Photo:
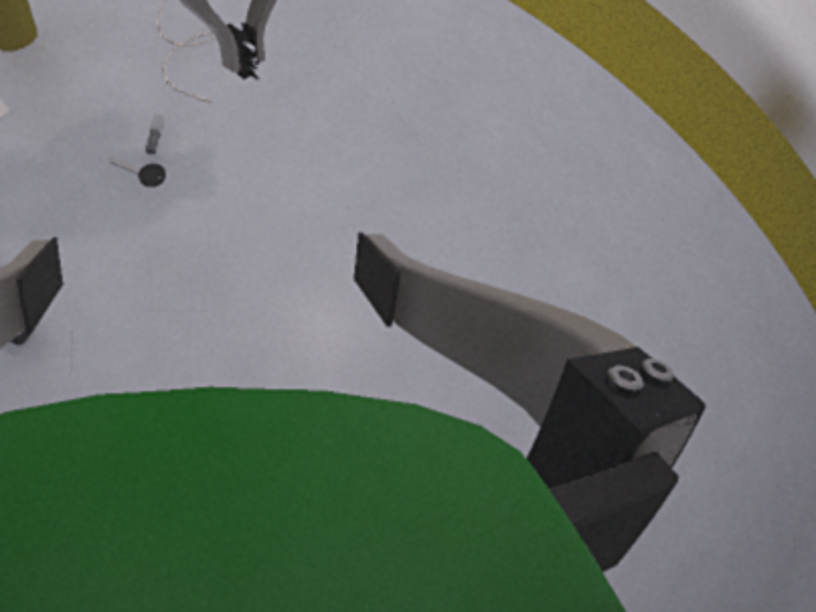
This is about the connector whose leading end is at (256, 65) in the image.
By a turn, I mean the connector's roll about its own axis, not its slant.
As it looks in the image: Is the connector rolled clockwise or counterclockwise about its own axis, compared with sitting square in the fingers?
counterclockwise
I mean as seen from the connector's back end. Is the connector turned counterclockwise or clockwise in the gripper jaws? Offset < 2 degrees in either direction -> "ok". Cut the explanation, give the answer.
clockwise
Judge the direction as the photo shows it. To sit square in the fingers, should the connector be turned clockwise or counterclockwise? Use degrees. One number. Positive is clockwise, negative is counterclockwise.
+7
